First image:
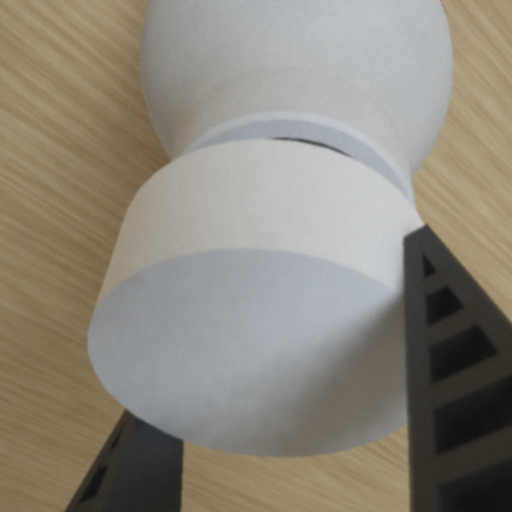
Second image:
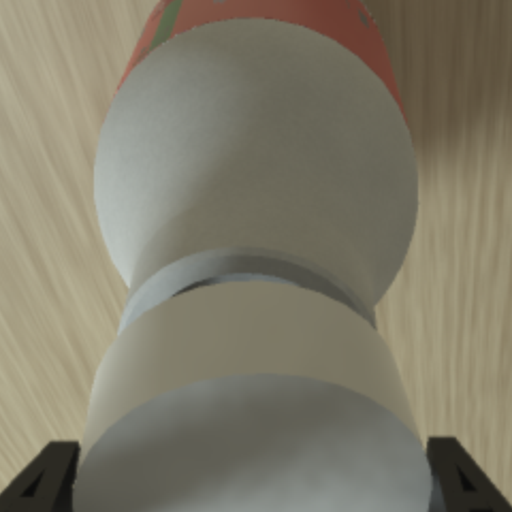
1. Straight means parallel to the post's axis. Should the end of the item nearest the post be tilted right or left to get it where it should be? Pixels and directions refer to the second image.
right
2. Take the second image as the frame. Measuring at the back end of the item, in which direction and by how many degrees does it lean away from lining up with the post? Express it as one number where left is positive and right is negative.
-4°
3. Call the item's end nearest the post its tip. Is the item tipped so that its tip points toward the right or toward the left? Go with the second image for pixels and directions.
Its tip points toward the left.
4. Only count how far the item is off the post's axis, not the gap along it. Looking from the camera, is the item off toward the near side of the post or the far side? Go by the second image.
Far side
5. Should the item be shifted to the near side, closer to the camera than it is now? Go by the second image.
Yes
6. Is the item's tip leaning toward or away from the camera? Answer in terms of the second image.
It's leaning away from the camera.
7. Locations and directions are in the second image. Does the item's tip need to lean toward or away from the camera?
It needs to lean toward the camera.
